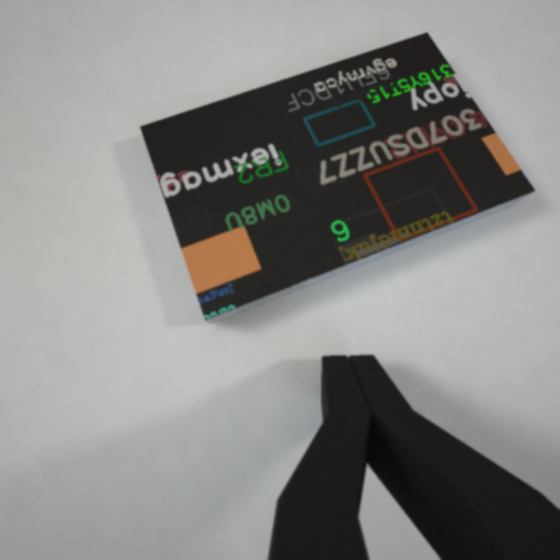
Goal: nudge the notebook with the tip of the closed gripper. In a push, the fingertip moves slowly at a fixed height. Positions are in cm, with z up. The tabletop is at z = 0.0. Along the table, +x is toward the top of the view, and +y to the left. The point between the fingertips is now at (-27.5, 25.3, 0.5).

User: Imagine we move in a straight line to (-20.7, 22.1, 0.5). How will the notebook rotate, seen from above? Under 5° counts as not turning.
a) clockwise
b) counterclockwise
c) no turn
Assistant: b
